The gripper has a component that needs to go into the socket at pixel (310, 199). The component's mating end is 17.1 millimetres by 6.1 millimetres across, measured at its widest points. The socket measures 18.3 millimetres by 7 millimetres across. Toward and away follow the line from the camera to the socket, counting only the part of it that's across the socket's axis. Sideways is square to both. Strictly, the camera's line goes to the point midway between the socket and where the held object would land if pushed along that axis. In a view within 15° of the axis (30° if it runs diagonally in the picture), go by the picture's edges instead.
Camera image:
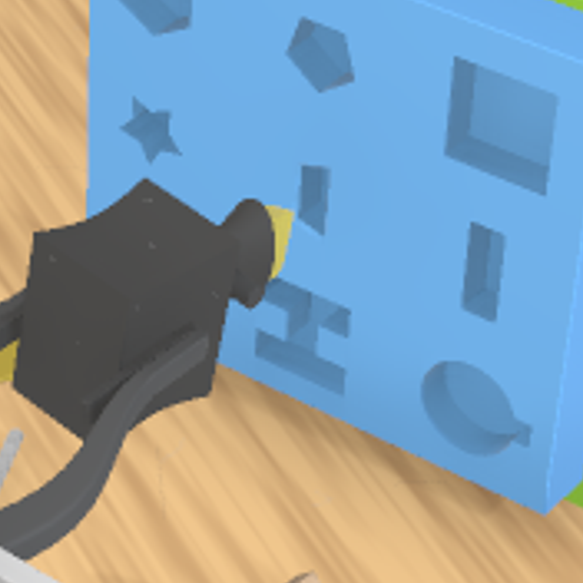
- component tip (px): (279, 233)
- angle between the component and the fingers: 6 degrees
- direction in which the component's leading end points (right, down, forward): [0.73, -0.39, 0.56]
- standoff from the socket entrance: 0.0297 m
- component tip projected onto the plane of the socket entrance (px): (359, 170)
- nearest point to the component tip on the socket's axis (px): (231, 261)
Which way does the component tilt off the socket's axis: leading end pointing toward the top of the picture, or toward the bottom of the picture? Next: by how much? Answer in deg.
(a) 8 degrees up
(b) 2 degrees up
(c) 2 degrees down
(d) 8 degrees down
d
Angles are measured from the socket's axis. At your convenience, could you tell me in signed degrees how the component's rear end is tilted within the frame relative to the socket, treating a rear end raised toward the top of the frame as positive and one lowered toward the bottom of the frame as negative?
+8°
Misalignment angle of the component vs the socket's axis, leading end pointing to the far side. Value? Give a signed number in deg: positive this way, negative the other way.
-1
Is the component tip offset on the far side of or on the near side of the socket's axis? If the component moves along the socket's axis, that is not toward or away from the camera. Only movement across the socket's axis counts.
near side
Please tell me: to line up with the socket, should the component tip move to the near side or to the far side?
far side
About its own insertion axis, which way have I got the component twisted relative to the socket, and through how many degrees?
Clockwise, through 6 degrees.
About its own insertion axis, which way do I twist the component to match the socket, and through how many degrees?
Counterclockwise, through 6 degrees.
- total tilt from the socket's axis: 8 degrees
